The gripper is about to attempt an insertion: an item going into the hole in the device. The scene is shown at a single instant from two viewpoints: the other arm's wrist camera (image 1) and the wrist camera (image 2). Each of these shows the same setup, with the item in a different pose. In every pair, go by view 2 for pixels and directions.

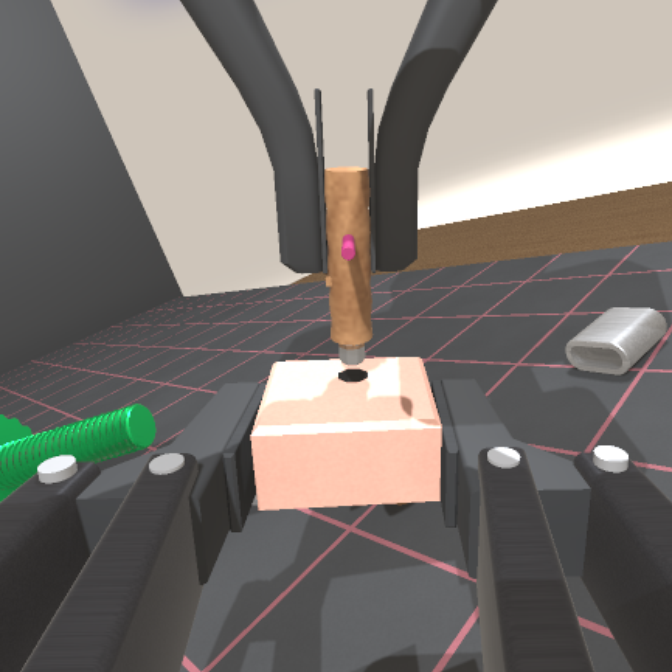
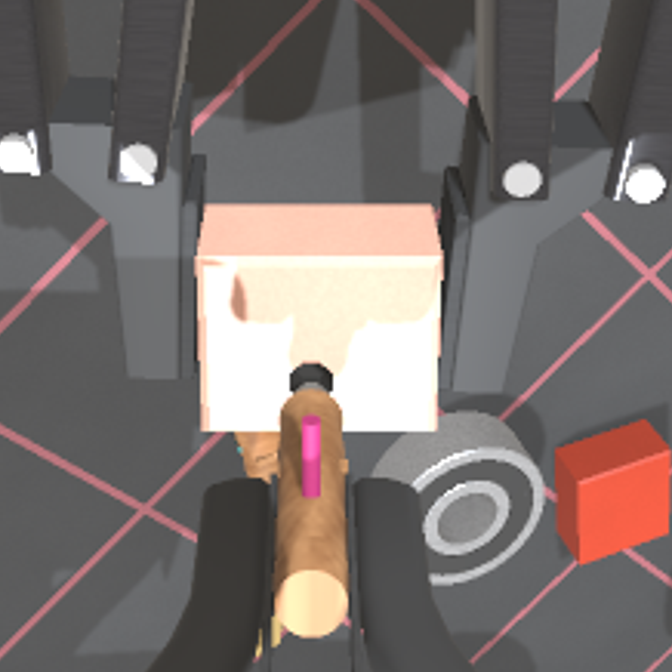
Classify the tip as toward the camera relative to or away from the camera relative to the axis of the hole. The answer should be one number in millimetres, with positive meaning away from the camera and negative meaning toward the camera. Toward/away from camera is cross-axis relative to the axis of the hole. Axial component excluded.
0.0

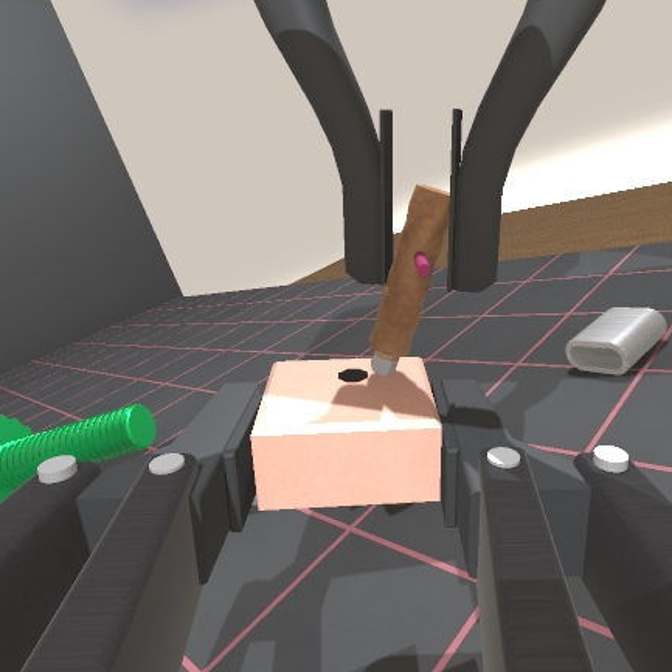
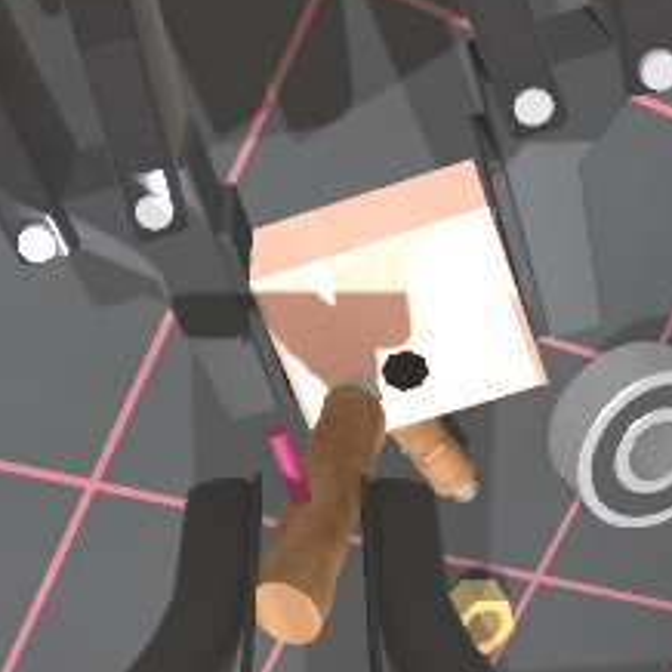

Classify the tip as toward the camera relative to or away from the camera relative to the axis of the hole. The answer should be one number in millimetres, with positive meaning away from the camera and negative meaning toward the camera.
+1.4

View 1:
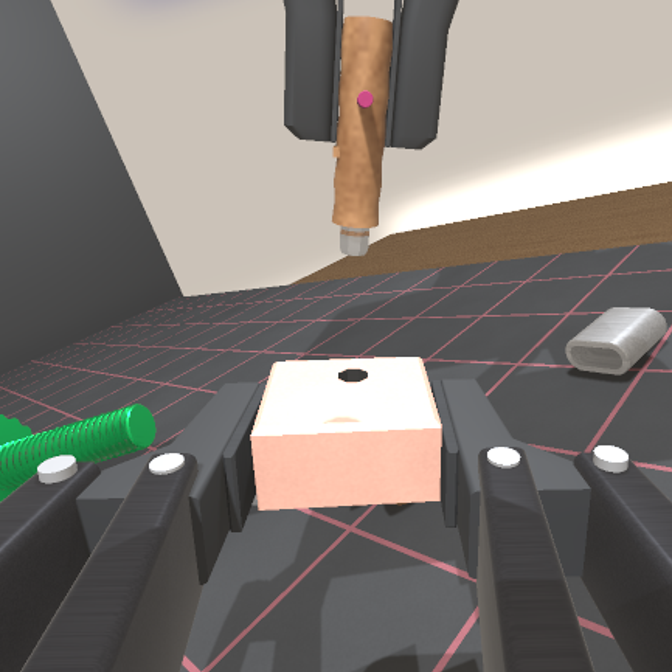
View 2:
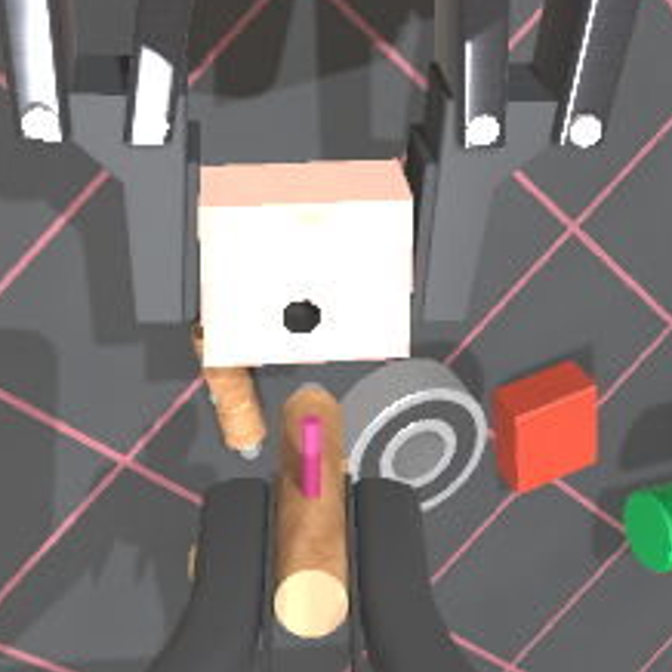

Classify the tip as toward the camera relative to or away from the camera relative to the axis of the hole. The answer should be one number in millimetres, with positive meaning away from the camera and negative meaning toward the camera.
-3.7
